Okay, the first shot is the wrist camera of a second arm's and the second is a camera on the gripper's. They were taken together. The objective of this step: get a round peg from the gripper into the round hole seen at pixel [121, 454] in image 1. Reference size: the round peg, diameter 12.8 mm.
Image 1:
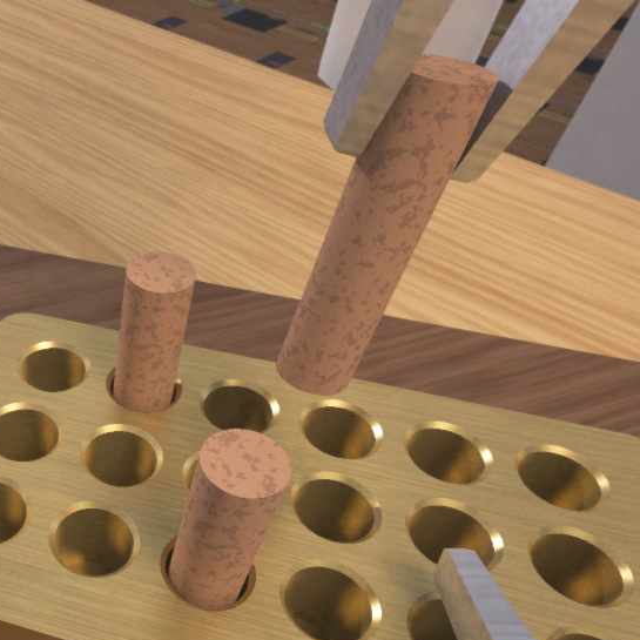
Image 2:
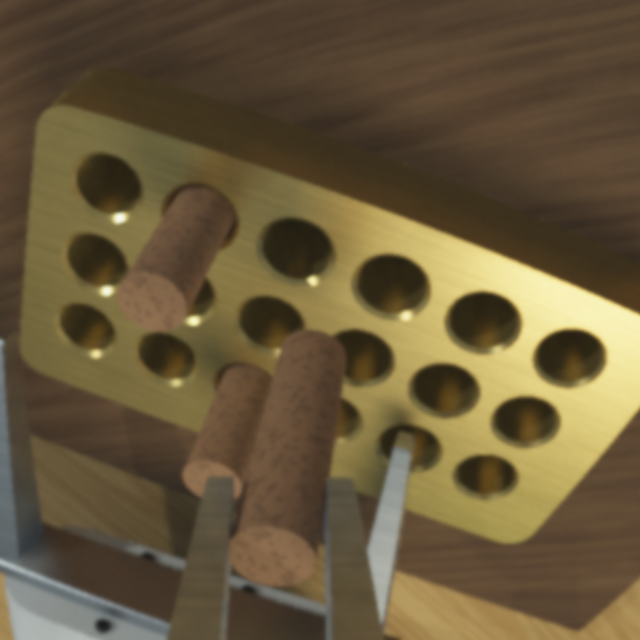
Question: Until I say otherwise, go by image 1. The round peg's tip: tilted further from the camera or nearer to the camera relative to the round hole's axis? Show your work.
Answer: If it were straight, the round peg would be seen about 50° from end-on
It's seen about 57° from end-on
Its back end leans 57 - 50 = 7° further from the camera, so its tip points nearer to the camera
So: nearer

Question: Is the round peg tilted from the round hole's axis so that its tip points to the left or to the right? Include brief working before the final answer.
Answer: Tip at (311, 372)
30 mm back along its center line: (381, 213)
If it were straight, that would be at (372, 222)
The difference has a component of 8.9 px to the right
At about 7.23 px/mm, that's 8.9 / 7.23 = 1.2 mm
Its back end leans asin(1.2 / 30) = 2° that way, so its tip points to the left
So: left

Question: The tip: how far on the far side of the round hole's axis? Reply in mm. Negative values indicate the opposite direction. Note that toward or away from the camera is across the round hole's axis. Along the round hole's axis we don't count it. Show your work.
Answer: Image 1: tip at (311, 372), round hole at (121, 454)
Image 2: tip at (312, 358), round hole at (181, 294)
Let g be the gap along the axis, d the offset away from image 1's camera, and s the offset to the right in image 1
s ≈ 29.9 mm
In image 1 it looks 19.0 mm out along the axis: 0.65 g + 0.75 d - 0.13 s = 19.0
In image 2 it looks -1.1 mm out along the axis: 0.65 g - 0.75 d - 0.12 s = -1.1
Solving: g = 19.5 mm, d = 13.6 mm
So: 13.6

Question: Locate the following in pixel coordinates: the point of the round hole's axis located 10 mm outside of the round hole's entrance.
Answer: (125, 420)

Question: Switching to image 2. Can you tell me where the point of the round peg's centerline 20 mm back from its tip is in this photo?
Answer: (299, 425)

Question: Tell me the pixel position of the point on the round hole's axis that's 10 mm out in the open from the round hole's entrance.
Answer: (166, 321)

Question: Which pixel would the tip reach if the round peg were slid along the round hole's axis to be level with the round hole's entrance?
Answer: (329, 298)

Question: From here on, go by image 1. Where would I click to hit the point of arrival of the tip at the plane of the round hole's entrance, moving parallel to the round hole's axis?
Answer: (283, 443)

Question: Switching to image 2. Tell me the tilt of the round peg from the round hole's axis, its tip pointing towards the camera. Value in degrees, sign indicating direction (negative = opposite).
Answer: -6

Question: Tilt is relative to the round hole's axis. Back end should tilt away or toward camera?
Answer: away

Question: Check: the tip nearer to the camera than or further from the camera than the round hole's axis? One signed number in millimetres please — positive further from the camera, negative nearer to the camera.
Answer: -14.5

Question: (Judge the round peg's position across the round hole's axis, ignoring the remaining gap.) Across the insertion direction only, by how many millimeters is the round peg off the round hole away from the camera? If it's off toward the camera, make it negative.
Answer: -14.5 mm
